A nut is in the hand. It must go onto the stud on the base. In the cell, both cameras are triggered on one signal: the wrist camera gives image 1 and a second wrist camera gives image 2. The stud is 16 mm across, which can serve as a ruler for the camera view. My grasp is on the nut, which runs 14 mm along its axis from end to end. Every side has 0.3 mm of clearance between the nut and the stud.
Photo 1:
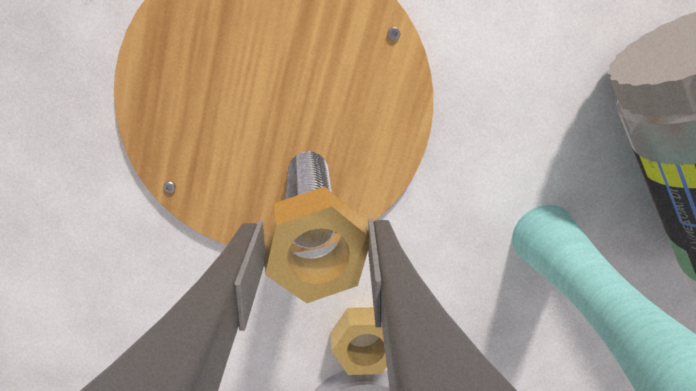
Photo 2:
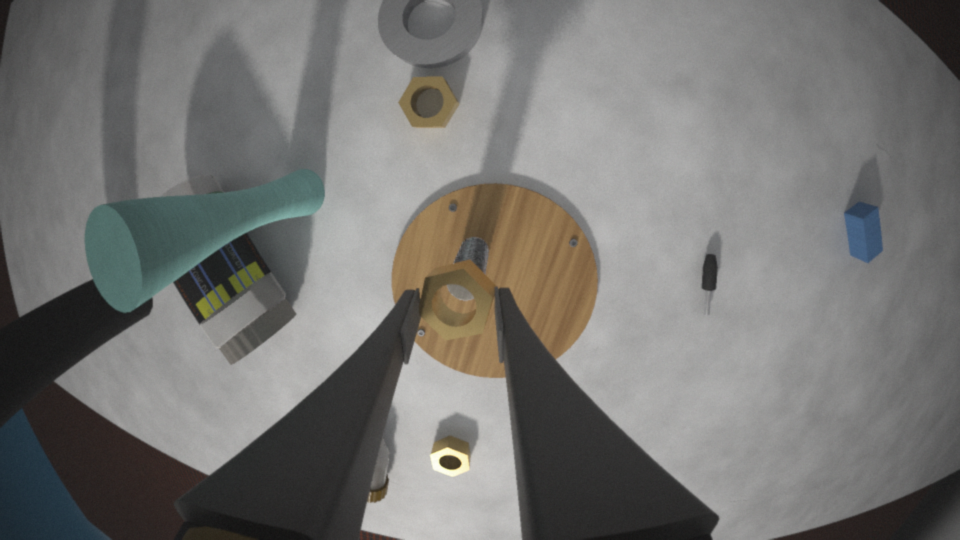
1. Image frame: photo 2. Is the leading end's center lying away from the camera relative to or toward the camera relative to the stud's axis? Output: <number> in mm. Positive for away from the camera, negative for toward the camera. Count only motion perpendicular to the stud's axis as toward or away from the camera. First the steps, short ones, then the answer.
Photo 2: leading end at (461, 293), stud at (464, 283)
Photo 1: leading end at (312, 233), stud at (310, 226)
Let g be the gap along the axis, d the offset away from photo 2's camera, and s the offset to the right in photo 2
s ≈ -0.2 mm
In photo 2 it looks 4.3 mm out along the axis: 0.36 g + 0.93 d = 4.3
In photo 1 it looks 2.0 mm out along the axis: 0.42 g - 0.87 d - 0.26 s = 2.0
Solving: g = 7.9 mm, d = 1.6 mm
Answer: 1.6

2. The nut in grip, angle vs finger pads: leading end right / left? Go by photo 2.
right

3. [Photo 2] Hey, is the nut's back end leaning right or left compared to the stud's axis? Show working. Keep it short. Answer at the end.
Leading end at (461, 293)
10 mm back along its center line: (456, 302)
If it were straight, that would be at (458, 303)
The difference has a component of 2.8 px left
At about 2.67 px/mm, that's 2.8 / 2.67 = 1.0 mm
Its back end leans asin(1.0 / 10) = 6° that way, so its leading end points right
Answer: left

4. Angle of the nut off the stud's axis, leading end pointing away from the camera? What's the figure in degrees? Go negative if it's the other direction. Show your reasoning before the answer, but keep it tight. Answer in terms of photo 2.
Leading end at (461, 293)
10 mm back along its center line: (456, 302)
If it were straight, that would be at (458, 303)
The difference has a component of 0.3 px toward the camera
At about 2.44 px/mm, that's 0.3 / 2.44 = 0.1 mm
Its back end leans asin(0.1 / 10) = 1° that way, so its leading end points away from the camera
Answer: 1
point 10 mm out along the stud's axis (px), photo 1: (310, 240)
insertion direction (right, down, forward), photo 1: [-0.08, -0.36, 0.93]
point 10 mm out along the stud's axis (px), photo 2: (462, 292)
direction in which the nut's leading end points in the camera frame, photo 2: [0.16, -0.27, 0.95]
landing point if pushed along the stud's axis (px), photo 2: (463, 286)
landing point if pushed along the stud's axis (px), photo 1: (312, 221)

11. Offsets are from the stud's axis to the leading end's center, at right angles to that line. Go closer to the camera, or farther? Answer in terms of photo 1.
Farther.

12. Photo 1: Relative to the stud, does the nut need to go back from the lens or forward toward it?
Back from the lens, 1.4 mm.

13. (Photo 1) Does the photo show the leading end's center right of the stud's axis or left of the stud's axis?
right

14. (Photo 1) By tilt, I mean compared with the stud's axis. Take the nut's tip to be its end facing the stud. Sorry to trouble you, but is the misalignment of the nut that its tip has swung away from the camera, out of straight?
No

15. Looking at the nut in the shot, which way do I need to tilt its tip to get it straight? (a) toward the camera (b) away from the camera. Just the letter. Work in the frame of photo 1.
b
